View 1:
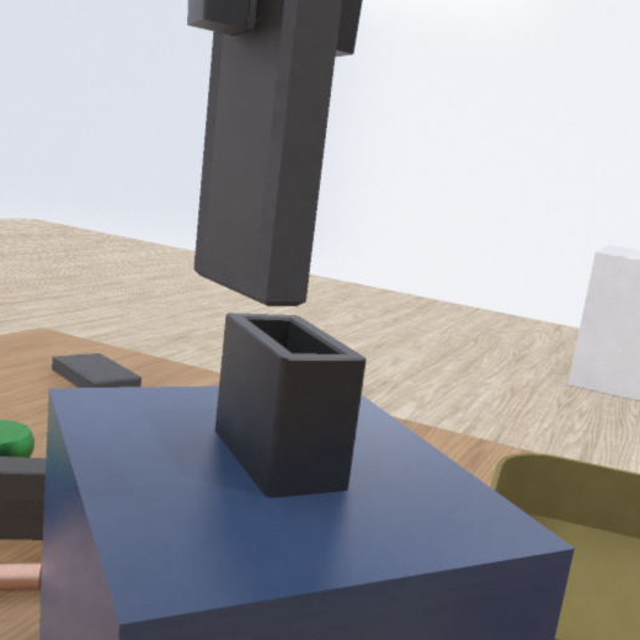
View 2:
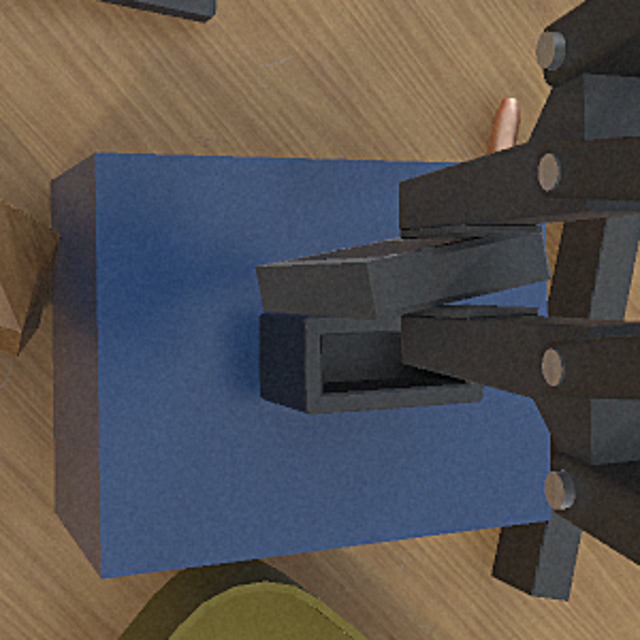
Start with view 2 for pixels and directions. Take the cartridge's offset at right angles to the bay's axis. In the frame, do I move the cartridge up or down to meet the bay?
down
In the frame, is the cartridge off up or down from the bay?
up
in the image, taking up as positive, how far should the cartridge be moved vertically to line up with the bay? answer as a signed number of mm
-17.9 mm
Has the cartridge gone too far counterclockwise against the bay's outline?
Yes
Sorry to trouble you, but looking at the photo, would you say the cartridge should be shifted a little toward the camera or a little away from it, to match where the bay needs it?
away
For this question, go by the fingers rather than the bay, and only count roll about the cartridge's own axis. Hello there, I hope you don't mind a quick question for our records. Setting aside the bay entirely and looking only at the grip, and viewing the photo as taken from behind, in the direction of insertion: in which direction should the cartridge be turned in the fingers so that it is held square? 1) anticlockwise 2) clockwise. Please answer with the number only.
2
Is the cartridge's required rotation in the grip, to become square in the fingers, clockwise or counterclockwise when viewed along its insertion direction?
Clockwise
